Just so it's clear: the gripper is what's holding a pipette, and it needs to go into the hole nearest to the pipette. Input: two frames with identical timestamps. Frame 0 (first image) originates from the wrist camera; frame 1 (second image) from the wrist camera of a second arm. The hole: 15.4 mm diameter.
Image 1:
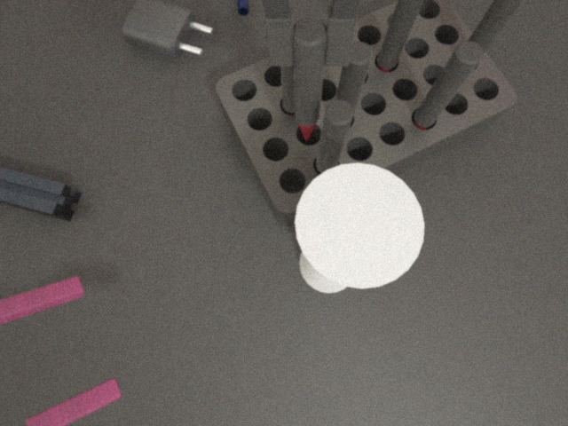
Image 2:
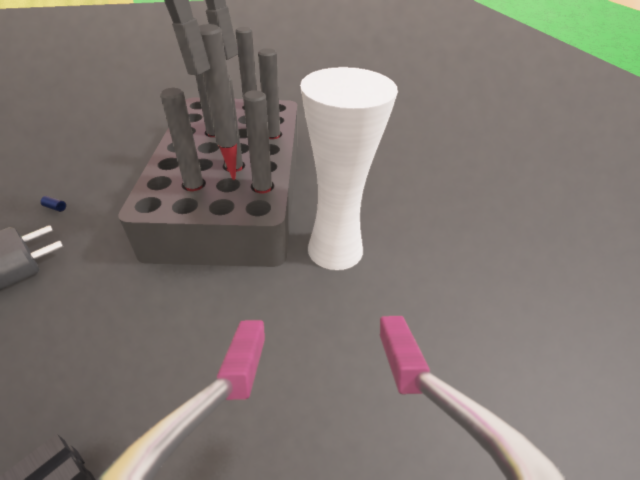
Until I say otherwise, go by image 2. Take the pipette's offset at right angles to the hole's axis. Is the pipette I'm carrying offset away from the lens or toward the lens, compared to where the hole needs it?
It's offset toward the lens.
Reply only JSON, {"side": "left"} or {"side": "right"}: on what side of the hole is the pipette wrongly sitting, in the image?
{"side": "right"}
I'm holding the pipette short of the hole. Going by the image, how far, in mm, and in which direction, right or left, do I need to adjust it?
4.1 mm, left
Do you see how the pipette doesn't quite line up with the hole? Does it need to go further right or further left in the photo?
It needs to go further left.
